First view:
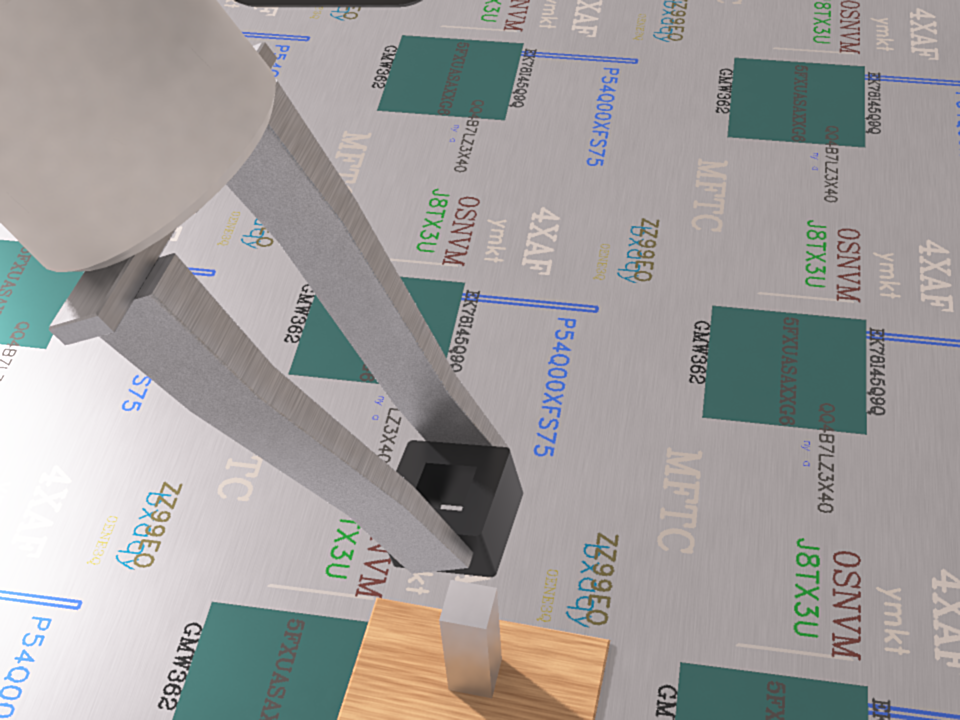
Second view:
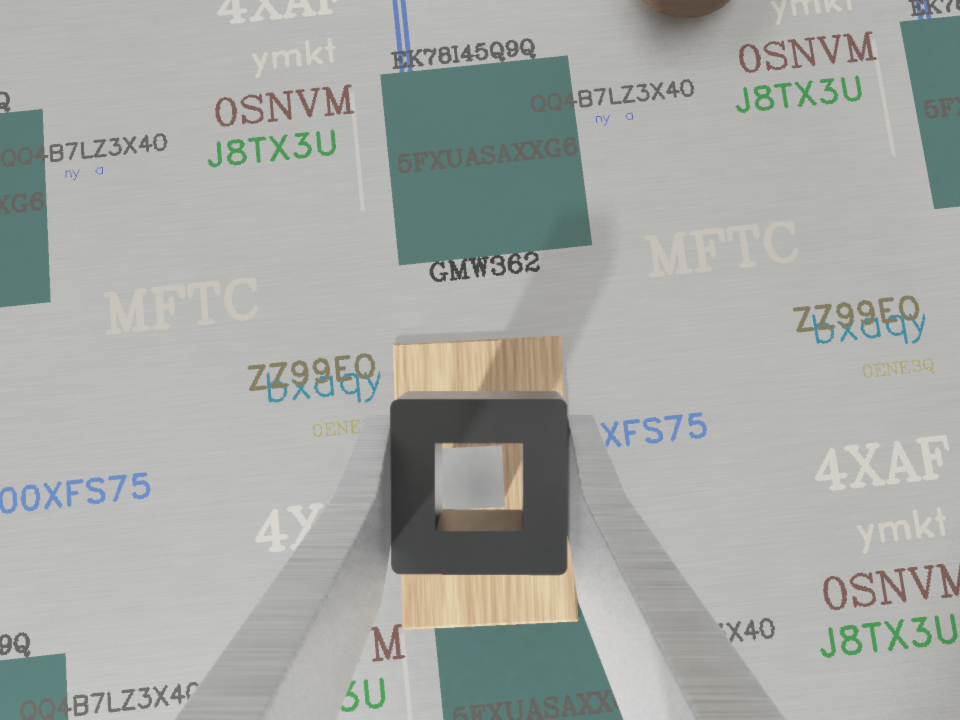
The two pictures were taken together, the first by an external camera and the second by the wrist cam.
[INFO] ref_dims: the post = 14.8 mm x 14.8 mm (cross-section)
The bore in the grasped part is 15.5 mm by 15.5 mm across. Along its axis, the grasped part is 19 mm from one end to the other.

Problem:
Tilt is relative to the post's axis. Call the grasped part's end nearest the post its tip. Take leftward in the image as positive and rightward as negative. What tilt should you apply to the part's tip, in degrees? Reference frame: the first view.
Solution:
10°

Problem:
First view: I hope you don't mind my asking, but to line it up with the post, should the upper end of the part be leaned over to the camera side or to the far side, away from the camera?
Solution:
Camera side

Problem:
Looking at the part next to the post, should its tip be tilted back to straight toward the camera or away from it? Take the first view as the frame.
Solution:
Its tip should be tilted back away from the camera.

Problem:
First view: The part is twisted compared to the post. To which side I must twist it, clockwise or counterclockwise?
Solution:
Counterclockwise

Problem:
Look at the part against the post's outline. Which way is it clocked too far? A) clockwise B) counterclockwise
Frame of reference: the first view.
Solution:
A

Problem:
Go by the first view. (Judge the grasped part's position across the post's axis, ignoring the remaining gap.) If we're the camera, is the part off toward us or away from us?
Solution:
toward us
